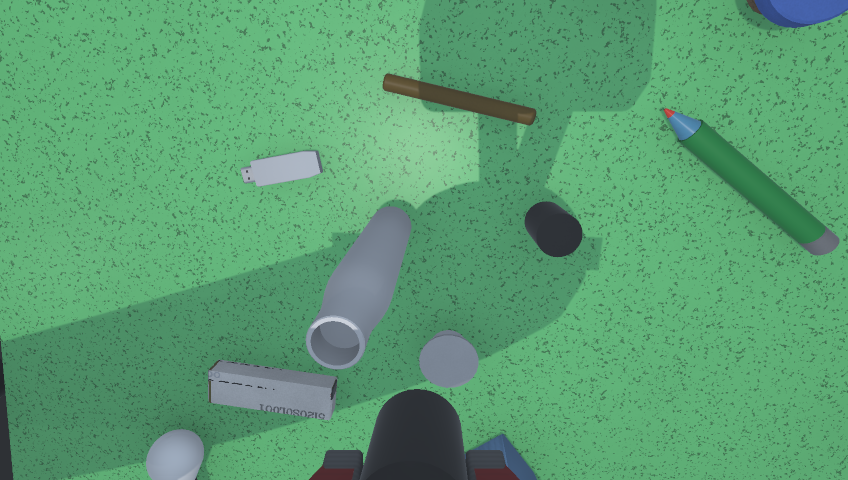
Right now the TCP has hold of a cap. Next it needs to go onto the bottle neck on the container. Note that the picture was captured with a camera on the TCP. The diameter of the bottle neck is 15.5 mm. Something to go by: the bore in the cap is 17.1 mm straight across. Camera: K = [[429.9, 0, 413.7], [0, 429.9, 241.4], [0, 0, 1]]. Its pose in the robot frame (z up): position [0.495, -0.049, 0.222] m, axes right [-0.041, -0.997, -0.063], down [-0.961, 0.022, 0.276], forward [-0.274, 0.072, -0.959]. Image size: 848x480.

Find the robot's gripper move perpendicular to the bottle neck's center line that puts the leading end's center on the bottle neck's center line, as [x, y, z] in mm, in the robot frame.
[17.1, 21.3, 0.0]
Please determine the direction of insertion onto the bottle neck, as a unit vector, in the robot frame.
[0.00, 0.00, -1.00]
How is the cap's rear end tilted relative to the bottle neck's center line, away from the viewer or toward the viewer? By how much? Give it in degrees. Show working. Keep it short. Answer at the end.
If it were straight, the cap would be seen about 40° from end-on
It's seen about 28° from end-on
Its rear end leans 40 - 28 = 12° toward the viewer, so its leading end points away from the viewer
So: 12° toward
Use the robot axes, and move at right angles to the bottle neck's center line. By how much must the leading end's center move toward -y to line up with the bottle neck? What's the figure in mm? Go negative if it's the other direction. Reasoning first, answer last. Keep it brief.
Move to the right ≈ -25.2 mm, along [-0.28, -0.96, 0.00]
Move away from the viewer ≈ -10.5 mm, along [-0.96, 0.28, 0.00]
y: -25.2 × -0.96 + -10.5 × 0.28 = 21.3 mm
So: -21.3
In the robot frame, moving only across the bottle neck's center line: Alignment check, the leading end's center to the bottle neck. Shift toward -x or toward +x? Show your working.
Move to the right ≈ -25.2 mm, along [-0.28, -0.96, 0.00]
Move away from the viewer ≈ -10.5 mm, along [-0.96, 0.28, 0.00]
x: -25.2 × -0.28 + -10.5 × -0.96 = 17.1 mm
So: +x
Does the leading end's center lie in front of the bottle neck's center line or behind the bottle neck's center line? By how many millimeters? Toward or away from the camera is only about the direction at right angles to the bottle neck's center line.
10.5 mm behind
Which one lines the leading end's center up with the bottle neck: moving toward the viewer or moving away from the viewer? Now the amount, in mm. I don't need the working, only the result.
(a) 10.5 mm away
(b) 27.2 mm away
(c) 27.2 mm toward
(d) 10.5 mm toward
d
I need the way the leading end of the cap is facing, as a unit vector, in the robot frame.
[-0.20, 0.02, -0.98]
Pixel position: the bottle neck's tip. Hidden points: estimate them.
[335, 343]
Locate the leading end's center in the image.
[418, 430]
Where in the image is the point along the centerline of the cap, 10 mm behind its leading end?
[416, 454]
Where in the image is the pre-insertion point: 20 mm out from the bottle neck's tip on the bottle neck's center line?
[312, 391]
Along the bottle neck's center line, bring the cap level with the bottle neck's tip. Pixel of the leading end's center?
[420, 401]
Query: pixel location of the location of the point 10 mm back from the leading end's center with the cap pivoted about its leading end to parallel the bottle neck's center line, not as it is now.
[415, 462]
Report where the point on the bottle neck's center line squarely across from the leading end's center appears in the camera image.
[323, 367]
